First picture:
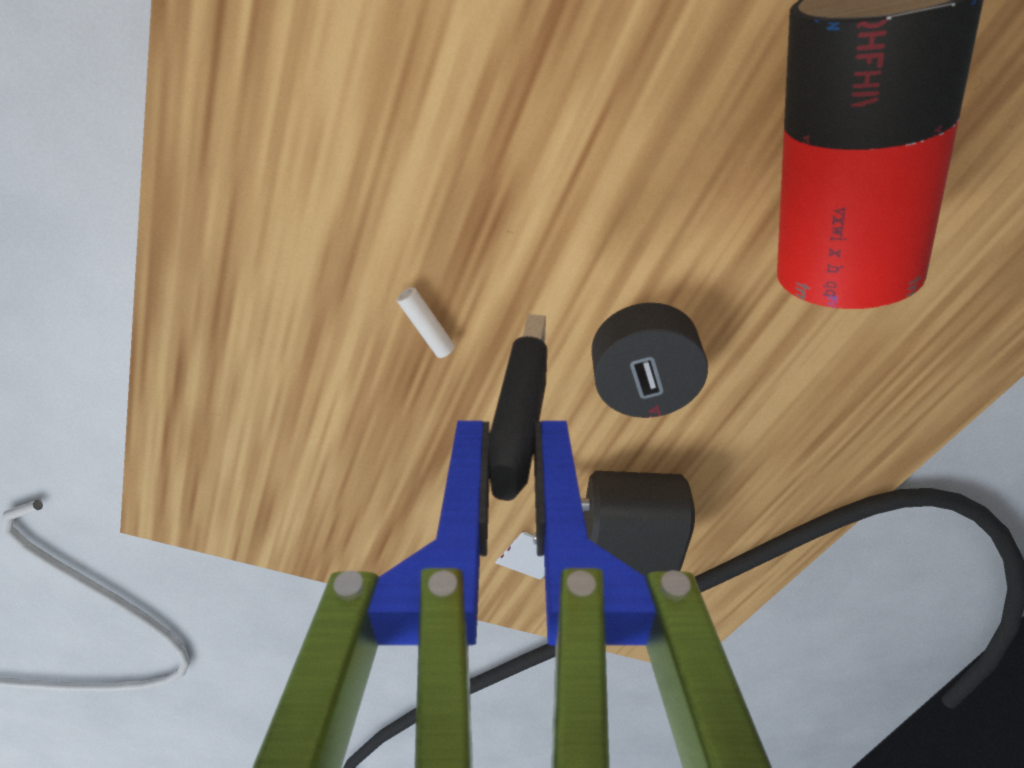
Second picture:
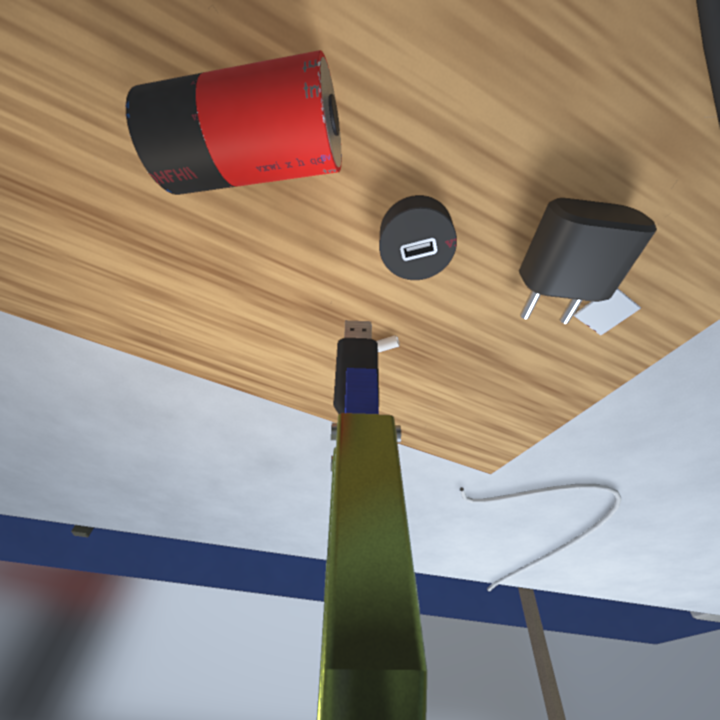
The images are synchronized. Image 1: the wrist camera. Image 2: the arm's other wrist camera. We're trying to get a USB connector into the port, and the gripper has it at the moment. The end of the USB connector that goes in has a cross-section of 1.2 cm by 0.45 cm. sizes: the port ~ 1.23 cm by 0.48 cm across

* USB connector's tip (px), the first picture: [536, 333]
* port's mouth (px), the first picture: [646, 378]
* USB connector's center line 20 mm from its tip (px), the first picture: [524, 386]
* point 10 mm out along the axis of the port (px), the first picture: [651, 400]
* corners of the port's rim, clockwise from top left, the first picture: [633, 364], [650, 359], [659, 391], [643, 396]
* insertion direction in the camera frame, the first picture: [0.02, -0.62, 0.78]
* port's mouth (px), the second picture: [418, 249]
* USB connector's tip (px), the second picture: [358, 323]
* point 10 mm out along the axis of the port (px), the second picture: [420, 261]
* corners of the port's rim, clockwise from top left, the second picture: [402, 248], [432, 240], [434, 251], [405, 258]
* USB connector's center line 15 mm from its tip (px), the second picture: [357, 349]
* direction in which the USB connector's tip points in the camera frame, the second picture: [0.01, -0.78, 0.63]
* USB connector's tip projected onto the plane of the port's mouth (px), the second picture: [359, 308]
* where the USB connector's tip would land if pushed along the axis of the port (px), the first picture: [536, 308]

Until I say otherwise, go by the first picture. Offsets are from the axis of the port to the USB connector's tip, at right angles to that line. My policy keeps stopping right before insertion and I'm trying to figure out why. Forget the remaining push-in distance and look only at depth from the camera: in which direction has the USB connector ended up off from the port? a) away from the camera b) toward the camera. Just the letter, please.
b

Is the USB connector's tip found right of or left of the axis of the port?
left

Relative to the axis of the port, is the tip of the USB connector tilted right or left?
right

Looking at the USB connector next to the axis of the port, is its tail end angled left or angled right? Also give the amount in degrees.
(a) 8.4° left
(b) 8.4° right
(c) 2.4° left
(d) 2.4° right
a

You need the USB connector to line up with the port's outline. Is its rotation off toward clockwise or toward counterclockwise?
It's off toward clockwise.

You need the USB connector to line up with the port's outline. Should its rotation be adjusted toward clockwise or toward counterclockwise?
It should be adjusted toward counterclockwise.

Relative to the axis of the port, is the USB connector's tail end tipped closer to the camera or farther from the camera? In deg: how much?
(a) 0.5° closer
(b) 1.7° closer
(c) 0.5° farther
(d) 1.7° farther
d
